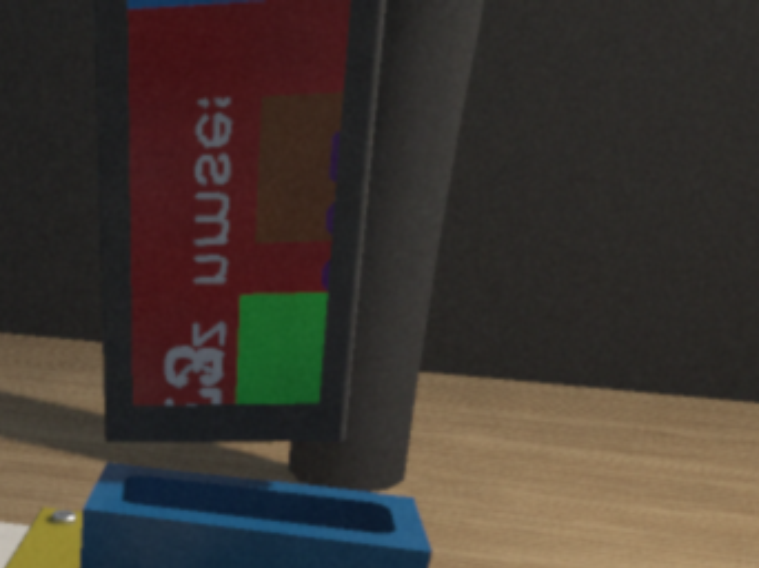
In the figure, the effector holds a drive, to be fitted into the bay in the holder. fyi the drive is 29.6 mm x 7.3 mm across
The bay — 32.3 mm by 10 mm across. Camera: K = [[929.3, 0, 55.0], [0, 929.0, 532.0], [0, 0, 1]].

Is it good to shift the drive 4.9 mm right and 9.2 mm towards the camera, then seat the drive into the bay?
Not yet. Swing the drive's top 4.6° right and 2.6° away from the camera, pivoting on its tip. Roll it 6.3° clockwise, as seen from its top. Then make that move, and guide it straight in.
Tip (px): (222, 432)
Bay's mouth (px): (253, 502)
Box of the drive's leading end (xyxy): [104, 421, 346, 443]
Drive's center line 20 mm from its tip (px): (227, 272)
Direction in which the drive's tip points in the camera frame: [0.05, 0.90, 0.44]
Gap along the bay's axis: 5.4 mm
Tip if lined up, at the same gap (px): (259, 460)
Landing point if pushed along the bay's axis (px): (217, 472)
